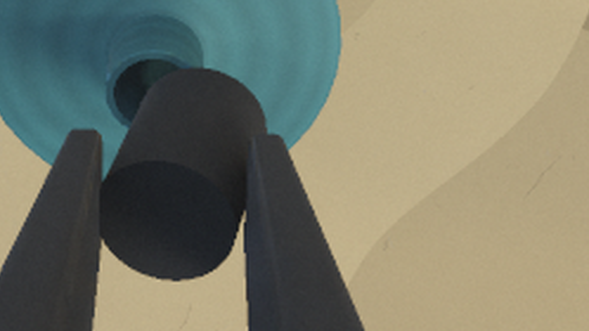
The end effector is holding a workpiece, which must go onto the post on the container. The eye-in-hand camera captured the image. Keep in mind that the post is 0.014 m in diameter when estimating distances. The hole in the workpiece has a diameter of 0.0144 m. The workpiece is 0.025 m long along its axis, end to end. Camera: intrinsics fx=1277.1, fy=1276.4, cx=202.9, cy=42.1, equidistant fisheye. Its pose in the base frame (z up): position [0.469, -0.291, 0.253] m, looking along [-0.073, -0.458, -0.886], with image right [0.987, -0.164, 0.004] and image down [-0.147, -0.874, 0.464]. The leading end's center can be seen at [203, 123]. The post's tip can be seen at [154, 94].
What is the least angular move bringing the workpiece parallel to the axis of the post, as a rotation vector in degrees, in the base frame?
[3, 11, 0]
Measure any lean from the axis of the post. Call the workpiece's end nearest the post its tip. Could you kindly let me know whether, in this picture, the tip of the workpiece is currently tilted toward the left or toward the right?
The tip is tilted toward the right.
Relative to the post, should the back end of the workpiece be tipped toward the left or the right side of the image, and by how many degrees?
Toward the right side, 11.5 degrees
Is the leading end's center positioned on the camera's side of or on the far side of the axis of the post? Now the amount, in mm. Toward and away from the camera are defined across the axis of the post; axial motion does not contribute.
Far side, 2.2 mm
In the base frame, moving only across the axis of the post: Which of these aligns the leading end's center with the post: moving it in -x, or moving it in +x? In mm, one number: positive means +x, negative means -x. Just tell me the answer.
-6.5
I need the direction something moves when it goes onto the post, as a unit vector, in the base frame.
[0.00, 0.00, -1.00]
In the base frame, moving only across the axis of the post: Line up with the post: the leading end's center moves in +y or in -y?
+y
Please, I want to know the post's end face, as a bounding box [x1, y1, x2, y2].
[105, 51, 203, 136]
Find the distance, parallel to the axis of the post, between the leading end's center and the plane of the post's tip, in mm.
4.0 mm
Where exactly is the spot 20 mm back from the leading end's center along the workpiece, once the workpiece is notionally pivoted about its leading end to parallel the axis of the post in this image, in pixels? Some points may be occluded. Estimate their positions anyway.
[203, 205]
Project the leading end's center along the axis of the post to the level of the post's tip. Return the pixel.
[203, 109]
